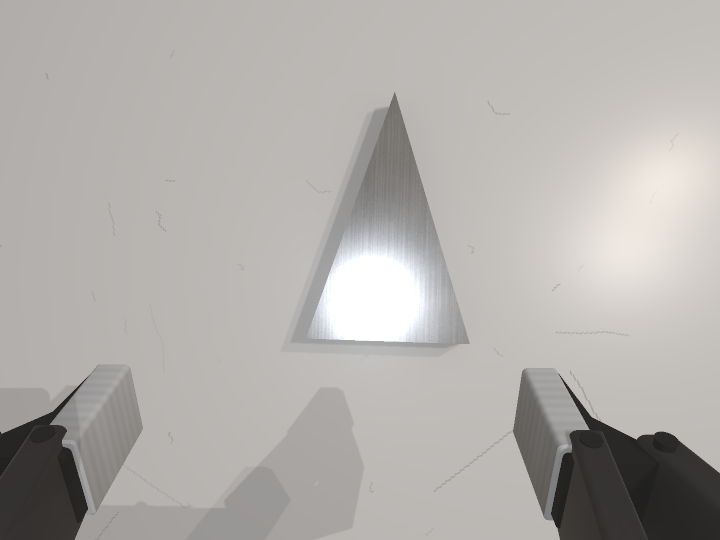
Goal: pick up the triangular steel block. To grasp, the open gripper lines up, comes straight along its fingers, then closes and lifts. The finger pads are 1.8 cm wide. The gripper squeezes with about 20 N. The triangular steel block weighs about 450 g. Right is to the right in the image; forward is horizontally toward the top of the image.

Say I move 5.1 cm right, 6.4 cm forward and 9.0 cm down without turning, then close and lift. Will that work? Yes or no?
No

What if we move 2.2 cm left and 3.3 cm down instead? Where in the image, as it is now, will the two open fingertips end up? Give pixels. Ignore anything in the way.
(112, 383) and (417, 386)

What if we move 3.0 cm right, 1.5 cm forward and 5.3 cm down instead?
(286, 335) and (559, 337)

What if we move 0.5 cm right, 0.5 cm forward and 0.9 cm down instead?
(169, 375) and (525, 378)

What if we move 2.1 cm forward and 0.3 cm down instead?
(146, 317) and (511, 320)
